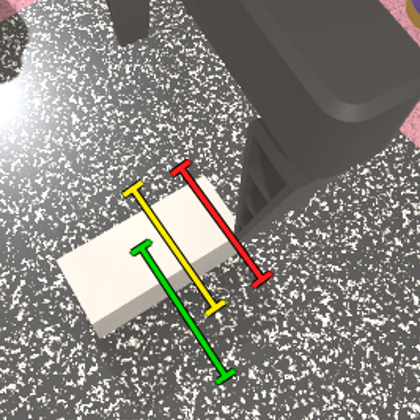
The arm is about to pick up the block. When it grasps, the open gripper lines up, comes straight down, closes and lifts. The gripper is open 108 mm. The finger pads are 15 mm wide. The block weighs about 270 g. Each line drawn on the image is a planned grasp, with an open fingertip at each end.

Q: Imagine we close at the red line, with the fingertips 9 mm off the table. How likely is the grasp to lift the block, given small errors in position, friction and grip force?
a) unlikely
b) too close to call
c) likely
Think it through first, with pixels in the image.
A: Open fingertips: (180, 167) and (262, 279)
Way in: clear.
The fingers overlap it by 42 mm from their tips.
Width at the pads: 49 mm
Once gripped, the pads press on it head-on.
Weight: about 270 g
Center of mass: (152, 256), 58 mm horizontally from the middle of where it's gripped
The pads can hold that.
Answer: c
